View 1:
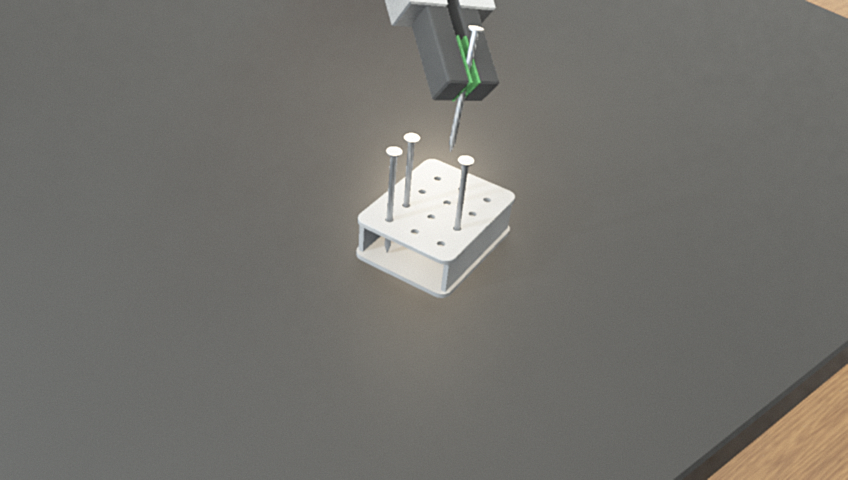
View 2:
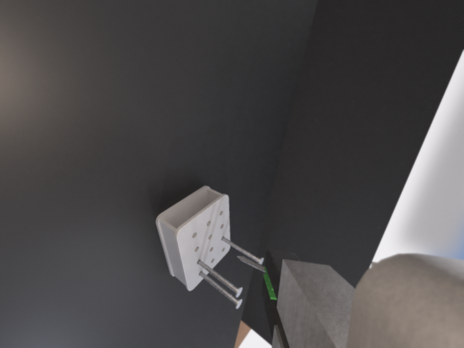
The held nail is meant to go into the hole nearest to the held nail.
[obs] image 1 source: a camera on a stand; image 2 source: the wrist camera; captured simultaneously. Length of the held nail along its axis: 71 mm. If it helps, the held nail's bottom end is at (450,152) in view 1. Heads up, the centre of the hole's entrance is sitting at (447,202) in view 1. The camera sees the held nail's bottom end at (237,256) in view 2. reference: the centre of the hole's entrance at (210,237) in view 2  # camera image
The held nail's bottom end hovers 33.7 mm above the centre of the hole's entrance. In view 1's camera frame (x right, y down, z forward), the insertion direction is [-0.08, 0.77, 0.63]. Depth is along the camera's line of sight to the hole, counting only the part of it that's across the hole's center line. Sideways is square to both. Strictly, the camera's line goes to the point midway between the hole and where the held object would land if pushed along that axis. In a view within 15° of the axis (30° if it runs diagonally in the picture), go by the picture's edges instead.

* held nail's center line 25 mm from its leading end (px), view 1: (459,110)
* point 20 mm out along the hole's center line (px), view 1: (450,174)
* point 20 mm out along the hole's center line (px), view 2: (226,247)
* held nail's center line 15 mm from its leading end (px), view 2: (251,262)
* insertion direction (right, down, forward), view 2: [-0.79, -0.29, 0.54]
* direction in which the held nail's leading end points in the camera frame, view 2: [-0.74, -0.08, 0.67]
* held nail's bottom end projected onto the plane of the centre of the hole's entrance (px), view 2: (208,237)
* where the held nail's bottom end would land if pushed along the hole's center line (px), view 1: (444,199)

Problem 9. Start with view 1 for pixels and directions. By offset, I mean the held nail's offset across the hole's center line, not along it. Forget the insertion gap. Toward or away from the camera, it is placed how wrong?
Too far away from the camera

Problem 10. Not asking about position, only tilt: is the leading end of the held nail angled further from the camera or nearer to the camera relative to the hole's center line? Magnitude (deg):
14 degrees nearer

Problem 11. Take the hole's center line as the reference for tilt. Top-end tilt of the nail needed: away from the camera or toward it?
The top end needs tilting 14° toward the camera.

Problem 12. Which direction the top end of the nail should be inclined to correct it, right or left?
It should be inclined to the left.

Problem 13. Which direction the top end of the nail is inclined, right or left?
It is inclined to the right.

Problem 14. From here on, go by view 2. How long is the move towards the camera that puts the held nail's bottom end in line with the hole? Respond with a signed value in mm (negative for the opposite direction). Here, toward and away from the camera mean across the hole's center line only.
-2.5

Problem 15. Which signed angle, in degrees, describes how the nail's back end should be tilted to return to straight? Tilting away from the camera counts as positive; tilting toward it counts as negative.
+14°

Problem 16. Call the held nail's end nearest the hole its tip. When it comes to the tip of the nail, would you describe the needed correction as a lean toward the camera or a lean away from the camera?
Toward
